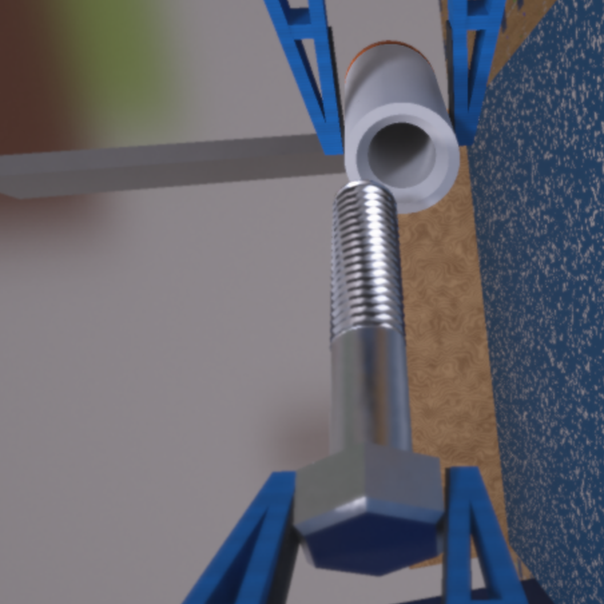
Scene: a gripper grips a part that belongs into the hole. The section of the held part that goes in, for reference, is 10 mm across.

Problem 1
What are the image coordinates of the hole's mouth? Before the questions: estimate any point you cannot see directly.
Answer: (402, 160)
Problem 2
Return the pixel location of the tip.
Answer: (364, 204)
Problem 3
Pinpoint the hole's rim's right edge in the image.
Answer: (437, 157)
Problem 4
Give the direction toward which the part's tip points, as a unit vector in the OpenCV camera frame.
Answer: [-0.11, -0.77, 0.62]
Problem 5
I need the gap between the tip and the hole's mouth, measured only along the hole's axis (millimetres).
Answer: 8.1 mm
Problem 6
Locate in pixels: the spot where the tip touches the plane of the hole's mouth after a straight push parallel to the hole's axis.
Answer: (363, 183)
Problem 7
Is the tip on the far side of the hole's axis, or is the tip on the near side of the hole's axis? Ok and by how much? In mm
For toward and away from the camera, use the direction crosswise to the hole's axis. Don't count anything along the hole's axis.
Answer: far side, 3.3 mm
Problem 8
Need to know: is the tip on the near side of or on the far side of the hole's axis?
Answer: far side
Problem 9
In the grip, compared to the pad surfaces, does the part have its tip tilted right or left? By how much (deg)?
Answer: left, 5 deg
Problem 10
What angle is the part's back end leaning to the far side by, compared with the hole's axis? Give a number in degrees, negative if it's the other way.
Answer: 15
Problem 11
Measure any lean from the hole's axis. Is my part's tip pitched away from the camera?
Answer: No.
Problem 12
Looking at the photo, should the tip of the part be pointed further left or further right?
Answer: It should be pointed further left.
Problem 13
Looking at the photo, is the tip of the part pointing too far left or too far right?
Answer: It's pointing too far right.
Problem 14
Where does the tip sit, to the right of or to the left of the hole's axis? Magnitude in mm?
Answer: left, 6.6 mm
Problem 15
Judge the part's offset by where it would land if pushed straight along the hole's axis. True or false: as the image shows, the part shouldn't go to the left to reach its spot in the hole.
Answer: True
